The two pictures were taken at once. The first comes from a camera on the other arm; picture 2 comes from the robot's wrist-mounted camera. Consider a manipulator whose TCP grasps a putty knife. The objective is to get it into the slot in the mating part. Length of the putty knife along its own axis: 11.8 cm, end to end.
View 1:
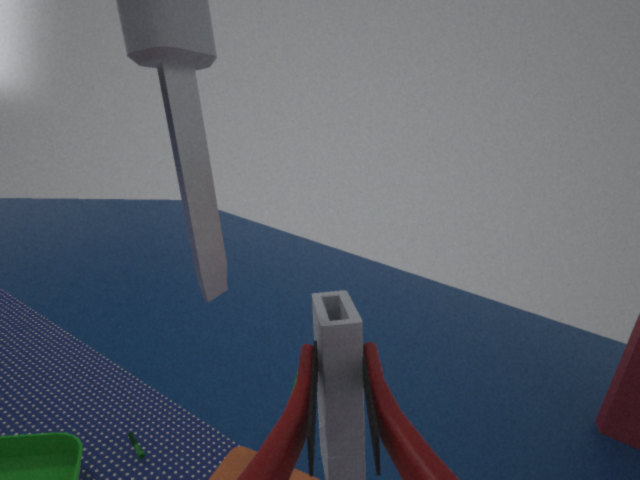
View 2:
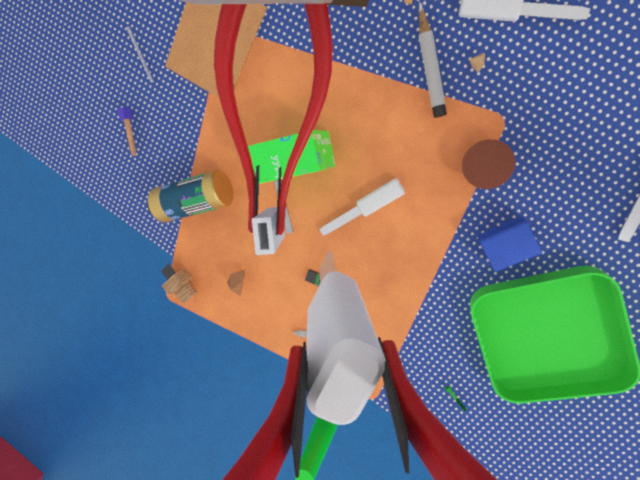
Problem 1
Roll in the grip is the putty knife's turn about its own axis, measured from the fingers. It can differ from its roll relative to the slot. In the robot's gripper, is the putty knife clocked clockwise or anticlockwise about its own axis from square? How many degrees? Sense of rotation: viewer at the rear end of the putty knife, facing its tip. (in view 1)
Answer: clockwise, 31°
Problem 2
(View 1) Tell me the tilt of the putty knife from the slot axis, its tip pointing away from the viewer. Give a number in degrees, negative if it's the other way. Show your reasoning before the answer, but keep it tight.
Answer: If it were straight, the putty knife would be seen about 68° from end-on
It's seen about 69° from end-on
Its rear end leans 69 - 68 = 1° away from the viewer, so its tip points toward the viewer
Answer: -1
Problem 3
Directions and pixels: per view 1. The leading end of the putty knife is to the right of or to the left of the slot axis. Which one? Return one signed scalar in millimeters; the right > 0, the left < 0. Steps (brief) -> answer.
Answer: Tip at (216, 295), slot at (334, 306)
Gap along the axis ≈ 0.2 mm
Pushed straight in, it lands at (216, 296)
Its miss has a component of 116.6 px to the left
Scale that way ≈ 3.73 px/mm
Offset = 116.6 / 3.73 = 31.3 mm
Answer: -31.3
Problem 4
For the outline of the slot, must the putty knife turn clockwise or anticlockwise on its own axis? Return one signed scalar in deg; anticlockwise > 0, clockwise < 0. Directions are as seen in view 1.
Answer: 31
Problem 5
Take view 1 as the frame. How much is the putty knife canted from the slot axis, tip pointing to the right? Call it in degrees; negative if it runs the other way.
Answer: 3
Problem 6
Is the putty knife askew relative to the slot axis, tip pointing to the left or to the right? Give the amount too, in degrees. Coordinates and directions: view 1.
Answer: right, 3°
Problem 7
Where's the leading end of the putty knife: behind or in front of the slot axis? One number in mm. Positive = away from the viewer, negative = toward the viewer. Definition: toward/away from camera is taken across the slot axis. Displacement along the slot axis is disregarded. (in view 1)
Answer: 14.3
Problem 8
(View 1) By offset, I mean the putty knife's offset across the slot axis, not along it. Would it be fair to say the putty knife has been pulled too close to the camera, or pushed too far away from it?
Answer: pushed
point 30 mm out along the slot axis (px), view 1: (330, 190)
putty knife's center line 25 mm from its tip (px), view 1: (201, 208)
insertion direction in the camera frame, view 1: [0.05, 0.96, 0.27]
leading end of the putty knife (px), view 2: (325, 257)
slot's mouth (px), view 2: (263, 236)
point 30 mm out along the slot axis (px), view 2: (252, 248)
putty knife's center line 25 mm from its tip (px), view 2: (327, 271)
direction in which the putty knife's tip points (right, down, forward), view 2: [0.00, -0.21, 0.98]
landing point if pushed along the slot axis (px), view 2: (325, 257)
